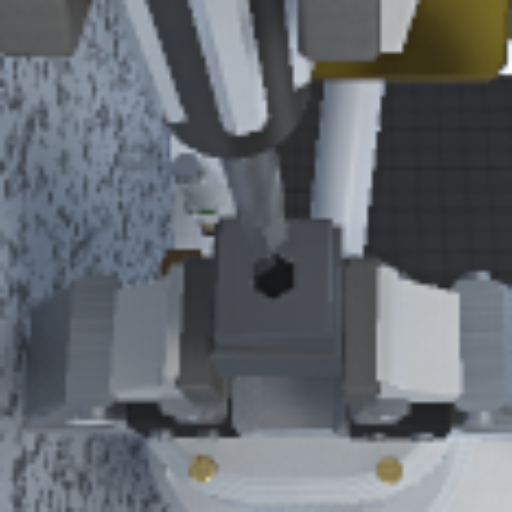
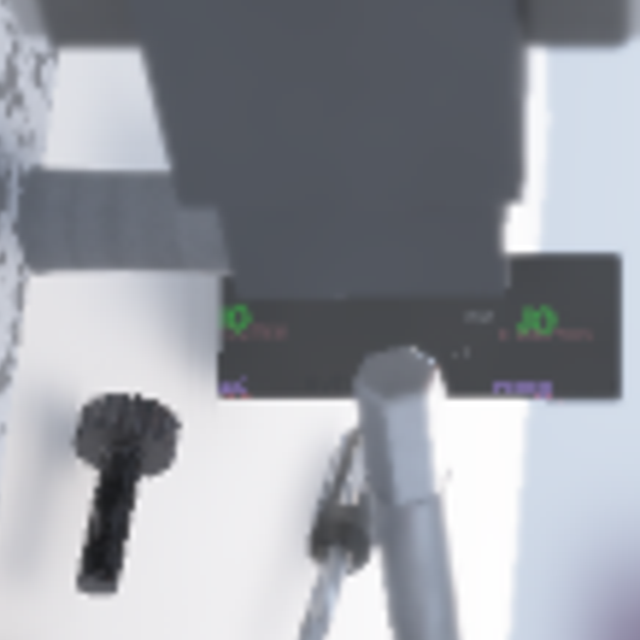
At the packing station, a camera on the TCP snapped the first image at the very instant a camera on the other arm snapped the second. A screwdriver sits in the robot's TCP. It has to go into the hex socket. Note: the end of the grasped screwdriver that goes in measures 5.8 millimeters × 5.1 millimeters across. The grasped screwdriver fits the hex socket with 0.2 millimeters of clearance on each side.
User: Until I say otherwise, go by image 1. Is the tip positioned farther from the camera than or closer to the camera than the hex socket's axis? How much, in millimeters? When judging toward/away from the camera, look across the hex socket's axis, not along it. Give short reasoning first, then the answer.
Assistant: Image 1: tip at (266, 231), hex socket at (272, 275)
Image 2: tip at (396, 372), hex socket at (384, 208)
Let g be the gap along the axis, d the offset away from image 1's camera, and s the offset to the right in image 1
s ≈ 0.5 mm
In image 1 it looks 5.5 mm out along the axis: 0.25 g + 0.97 d - 0.01 s = 5.5
In image 2 it looks 10.7 mm out along the axis: 0.75 g + 0.6 d + 0.28 s = 10.7
Solving: g = 12.0 mm, d = 2.6 mm
Final answer: Farther, 2.6 mm

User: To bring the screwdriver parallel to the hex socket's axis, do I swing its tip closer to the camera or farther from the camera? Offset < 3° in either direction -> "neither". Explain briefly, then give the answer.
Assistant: If it were straight, the screwdriver would be seen about 17° from end-on
It's seen about 19° from end-on
Its back end leans 19 - 17 = 2° farther from the camera, so its tip points closer to the camera
Final answer: neither

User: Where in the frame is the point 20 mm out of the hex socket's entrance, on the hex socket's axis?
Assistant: (262, 233)

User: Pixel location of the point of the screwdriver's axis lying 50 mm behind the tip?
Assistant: (223, 47)

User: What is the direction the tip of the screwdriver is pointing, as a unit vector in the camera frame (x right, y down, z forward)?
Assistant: [0.00, 0.31, 0.95]

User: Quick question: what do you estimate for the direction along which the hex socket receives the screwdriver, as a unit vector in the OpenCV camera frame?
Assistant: [-0.01, 0.28, 0.96]

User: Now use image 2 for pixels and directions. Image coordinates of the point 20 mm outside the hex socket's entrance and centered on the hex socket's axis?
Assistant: (412, 422)

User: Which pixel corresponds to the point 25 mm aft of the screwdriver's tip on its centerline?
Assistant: (424, 604)

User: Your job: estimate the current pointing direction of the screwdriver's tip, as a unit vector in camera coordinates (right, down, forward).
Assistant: [-0.01, -0.73, -0.68]

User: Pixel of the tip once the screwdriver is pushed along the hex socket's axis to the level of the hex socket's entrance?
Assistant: (377, 236)

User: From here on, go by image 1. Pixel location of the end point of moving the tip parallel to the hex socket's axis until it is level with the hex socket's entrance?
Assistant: (272, 256)

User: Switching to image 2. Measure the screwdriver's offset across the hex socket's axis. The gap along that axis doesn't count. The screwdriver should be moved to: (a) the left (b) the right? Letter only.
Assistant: b

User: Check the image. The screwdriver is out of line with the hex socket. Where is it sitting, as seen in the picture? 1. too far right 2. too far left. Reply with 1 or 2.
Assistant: 2
